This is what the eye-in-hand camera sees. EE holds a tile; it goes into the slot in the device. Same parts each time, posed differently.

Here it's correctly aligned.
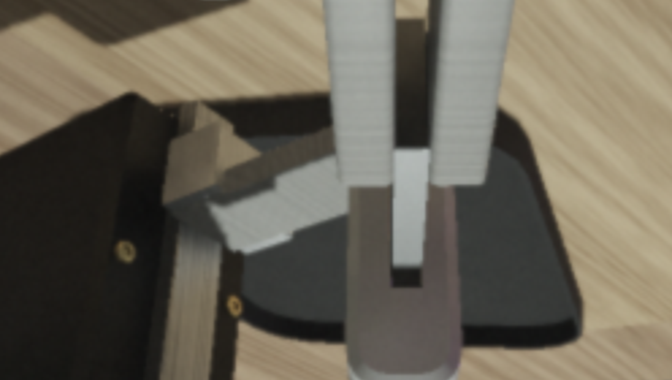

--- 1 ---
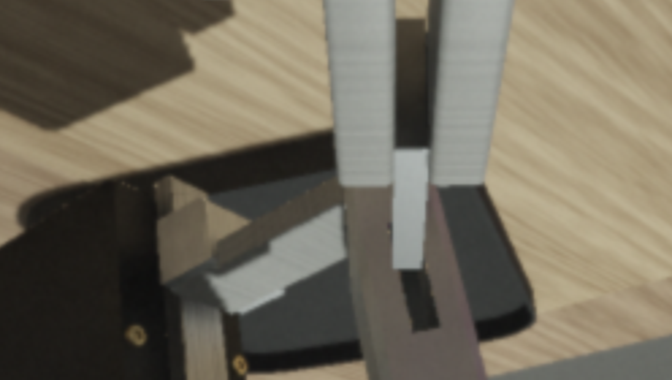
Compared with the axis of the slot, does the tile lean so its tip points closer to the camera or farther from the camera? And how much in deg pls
0°
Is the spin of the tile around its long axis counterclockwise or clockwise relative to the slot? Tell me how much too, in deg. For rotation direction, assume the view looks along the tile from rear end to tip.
11° clockwise
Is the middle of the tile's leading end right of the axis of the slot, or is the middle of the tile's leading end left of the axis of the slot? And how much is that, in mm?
2 mm left
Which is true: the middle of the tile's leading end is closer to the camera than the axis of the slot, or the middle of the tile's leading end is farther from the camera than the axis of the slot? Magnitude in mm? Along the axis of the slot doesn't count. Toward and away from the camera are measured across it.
0 mm
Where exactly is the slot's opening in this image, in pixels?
(413, 273)
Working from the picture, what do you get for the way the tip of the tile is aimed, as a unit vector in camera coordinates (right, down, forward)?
[0.04, 0.52, 0.85]

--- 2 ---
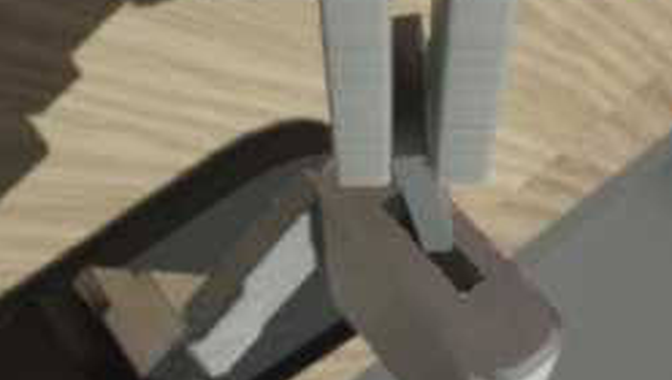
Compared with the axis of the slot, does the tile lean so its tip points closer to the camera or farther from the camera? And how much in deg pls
7° farther
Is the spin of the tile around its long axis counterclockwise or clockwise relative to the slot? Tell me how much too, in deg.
38° clockwise
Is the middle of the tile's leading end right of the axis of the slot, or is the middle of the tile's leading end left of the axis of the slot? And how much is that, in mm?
0 mm
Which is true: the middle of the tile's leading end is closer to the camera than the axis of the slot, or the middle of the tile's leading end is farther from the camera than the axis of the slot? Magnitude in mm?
3 mm farther
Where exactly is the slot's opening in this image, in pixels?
(432, 239)
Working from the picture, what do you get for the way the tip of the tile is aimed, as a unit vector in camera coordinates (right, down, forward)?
[0.21, 0.42, 0.89]
